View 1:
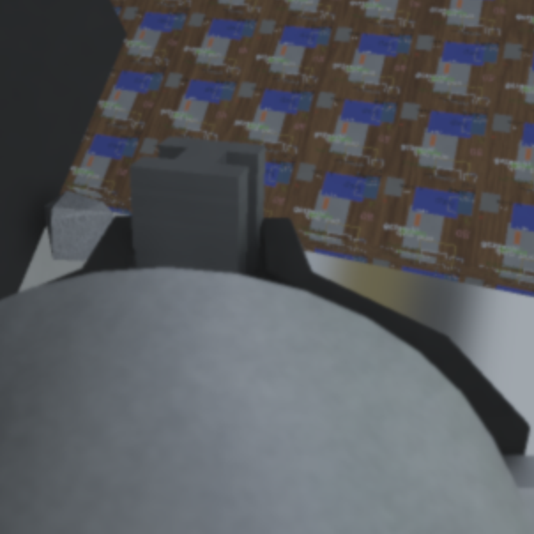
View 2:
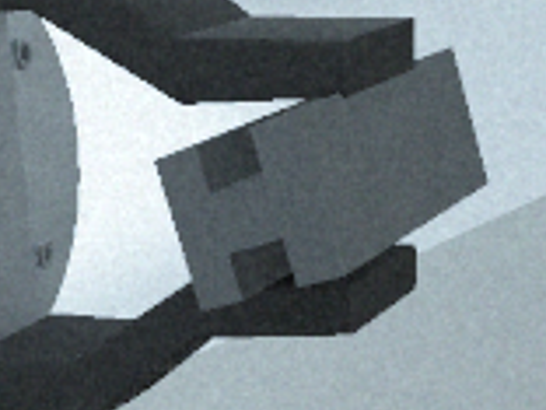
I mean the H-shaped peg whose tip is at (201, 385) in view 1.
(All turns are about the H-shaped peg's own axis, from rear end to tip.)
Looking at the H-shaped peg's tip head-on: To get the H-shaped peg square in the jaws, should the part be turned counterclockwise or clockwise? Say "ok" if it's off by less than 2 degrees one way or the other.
clockwise
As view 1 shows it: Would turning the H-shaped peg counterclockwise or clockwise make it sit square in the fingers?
counterclockwise
